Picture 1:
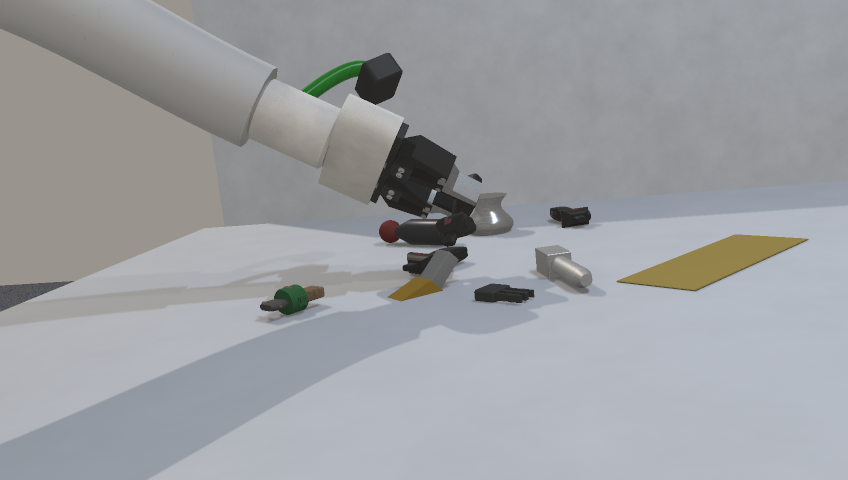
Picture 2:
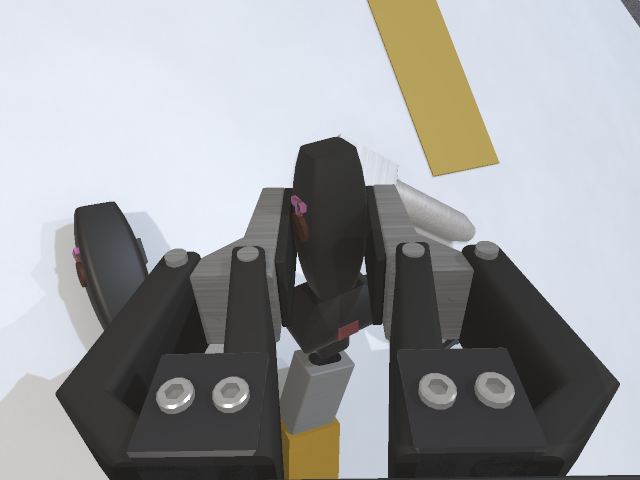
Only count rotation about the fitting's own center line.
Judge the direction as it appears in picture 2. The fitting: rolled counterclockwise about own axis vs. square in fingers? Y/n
yes
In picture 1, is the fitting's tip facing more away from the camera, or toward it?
toward
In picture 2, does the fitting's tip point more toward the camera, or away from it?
away
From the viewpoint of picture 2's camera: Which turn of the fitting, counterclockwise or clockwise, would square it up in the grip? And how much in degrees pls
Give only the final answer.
30.0° clockwise
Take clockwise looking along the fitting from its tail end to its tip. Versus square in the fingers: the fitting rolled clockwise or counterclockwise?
counterclockwise
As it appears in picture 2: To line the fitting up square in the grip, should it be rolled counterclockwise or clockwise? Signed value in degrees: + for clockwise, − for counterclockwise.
30.0
